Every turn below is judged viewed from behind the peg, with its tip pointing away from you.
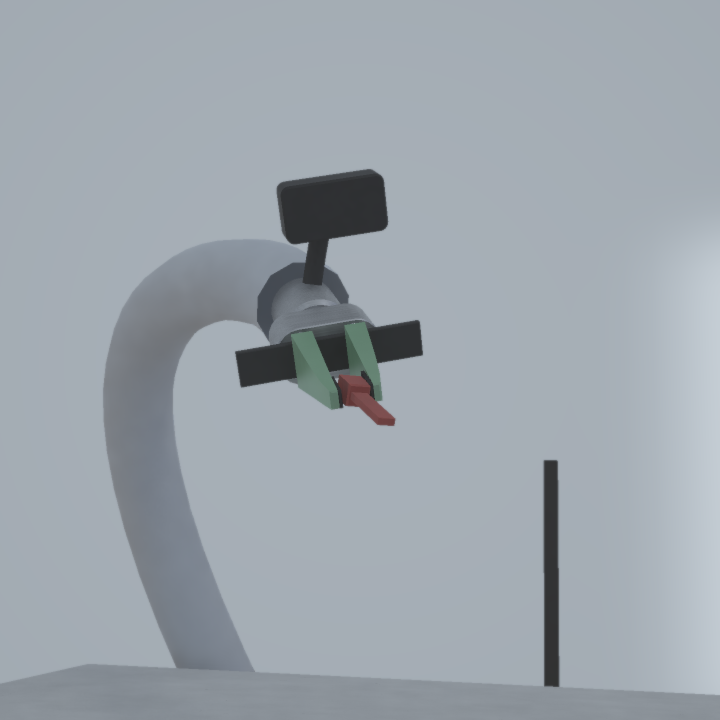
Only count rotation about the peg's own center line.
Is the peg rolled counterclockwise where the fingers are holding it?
yes
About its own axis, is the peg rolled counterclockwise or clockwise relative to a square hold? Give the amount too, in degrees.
counterclockwise, 16.3 degrees
